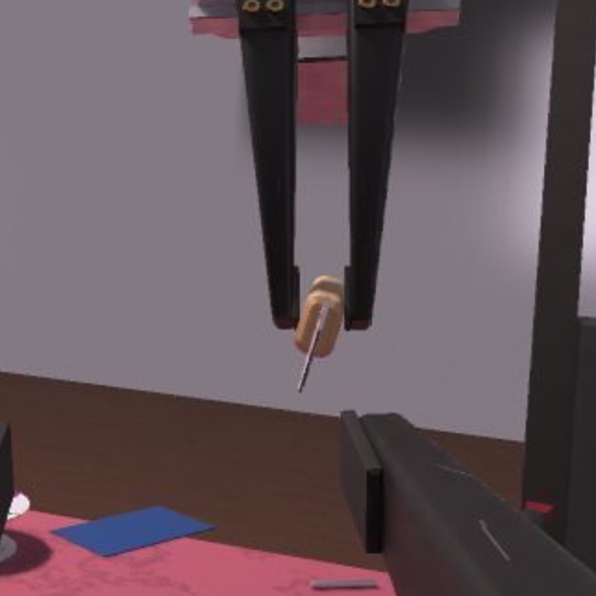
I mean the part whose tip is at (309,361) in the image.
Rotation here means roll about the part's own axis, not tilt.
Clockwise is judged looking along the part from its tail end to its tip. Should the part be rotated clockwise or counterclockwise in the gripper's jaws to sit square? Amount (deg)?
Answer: Clockwise, 18°
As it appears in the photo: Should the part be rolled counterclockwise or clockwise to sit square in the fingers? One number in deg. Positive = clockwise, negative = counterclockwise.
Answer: -18
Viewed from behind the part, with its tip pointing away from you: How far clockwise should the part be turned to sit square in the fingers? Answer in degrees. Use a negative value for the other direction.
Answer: 18
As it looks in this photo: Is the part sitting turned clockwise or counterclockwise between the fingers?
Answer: Clockwise
